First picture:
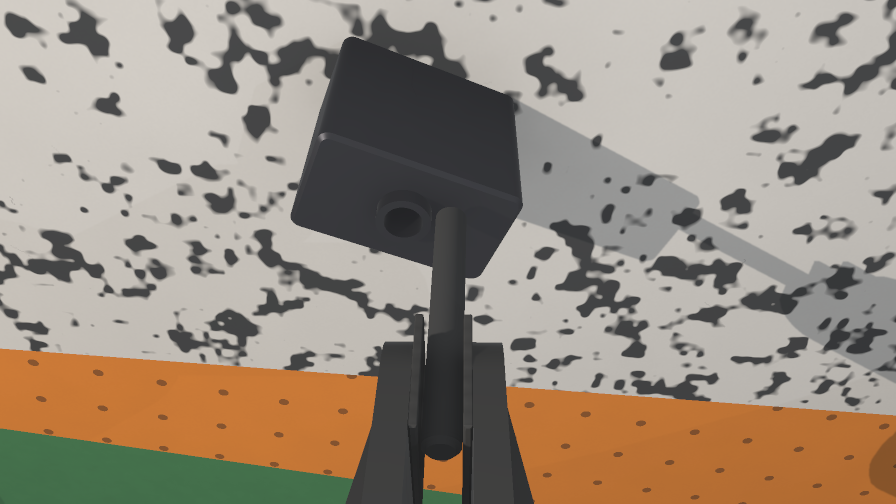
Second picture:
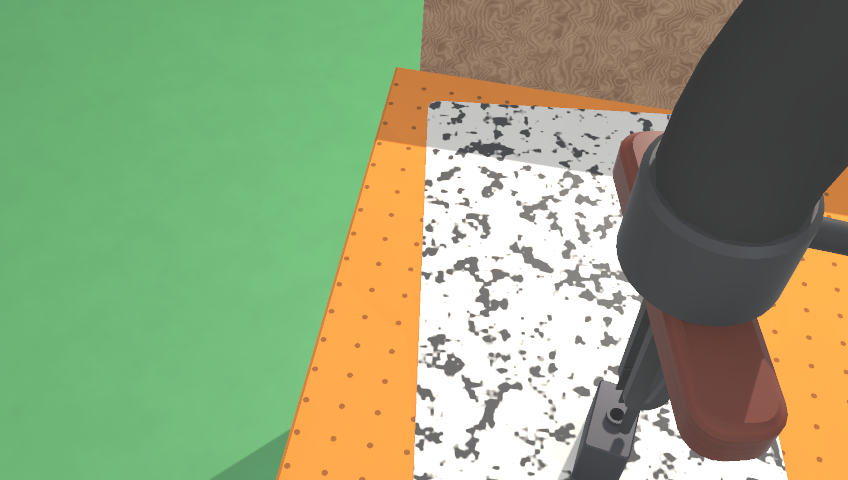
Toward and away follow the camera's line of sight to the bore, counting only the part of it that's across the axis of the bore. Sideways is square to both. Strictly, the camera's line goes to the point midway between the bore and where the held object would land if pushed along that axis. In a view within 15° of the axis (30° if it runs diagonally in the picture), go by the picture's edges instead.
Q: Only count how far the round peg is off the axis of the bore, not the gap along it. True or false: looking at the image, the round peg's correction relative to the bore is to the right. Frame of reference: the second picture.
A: False

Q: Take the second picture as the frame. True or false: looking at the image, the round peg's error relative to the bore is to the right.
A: True

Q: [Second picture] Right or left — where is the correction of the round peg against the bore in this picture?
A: Left

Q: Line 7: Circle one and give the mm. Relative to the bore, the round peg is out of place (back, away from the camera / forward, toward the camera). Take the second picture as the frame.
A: Forward, toward the camera, 7.2 mm

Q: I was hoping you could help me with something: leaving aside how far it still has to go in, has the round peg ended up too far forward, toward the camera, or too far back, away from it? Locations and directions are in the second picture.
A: forward

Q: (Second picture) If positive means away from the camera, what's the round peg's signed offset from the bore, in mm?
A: -7.2 mm
